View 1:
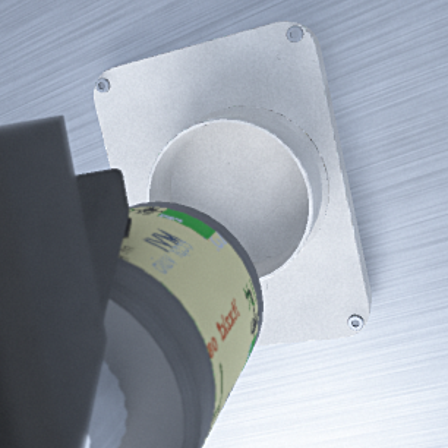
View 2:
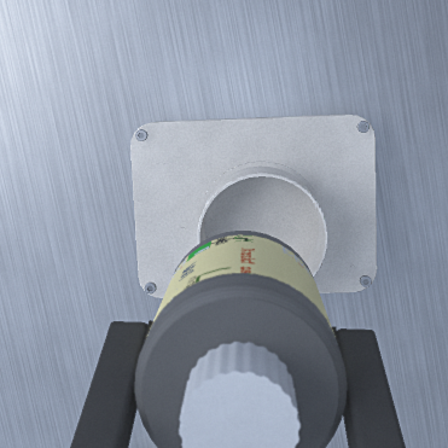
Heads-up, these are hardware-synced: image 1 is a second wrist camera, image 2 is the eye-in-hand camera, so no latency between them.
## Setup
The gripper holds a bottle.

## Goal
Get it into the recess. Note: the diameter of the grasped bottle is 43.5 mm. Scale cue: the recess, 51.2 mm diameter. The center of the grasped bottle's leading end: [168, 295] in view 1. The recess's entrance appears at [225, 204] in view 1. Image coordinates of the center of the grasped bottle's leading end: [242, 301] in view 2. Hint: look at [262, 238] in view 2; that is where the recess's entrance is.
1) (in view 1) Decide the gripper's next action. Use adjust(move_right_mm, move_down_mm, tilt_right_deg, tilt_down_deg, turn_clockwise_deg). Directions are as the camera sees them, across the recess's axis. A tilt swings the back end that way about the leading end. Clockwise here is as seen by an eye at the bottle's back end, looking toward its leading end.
adjust(-3.6, -6.8, 0, 0, 0)
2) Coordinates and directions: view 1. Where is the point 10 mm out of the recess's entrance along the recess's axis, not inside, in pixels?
[217, 211]
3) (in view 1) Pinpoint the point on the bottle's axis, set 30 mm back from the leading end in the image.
[114, 349]
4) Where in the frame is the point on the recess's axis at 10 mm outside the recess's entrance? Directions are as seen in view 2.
[263, 244]
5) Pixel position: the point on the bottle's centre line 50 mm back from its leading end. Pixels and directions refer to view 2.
[240, 392]
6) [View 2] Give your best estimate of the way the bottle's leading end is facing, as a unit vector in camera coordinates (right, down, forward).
[0.02, -0.11, 0.99]
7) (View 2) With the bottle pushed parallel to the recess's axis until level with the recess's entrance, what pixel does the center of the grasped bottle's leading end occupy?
[244, 243]
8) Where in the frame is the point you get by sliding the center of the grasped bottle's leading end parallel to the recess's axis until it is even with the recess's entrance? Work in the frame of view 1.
[236, 226]
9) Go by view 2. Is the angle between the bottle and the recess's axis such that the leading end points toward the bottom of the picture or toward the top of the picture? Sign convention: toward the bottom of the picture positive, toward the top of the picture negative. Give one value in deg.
0.0
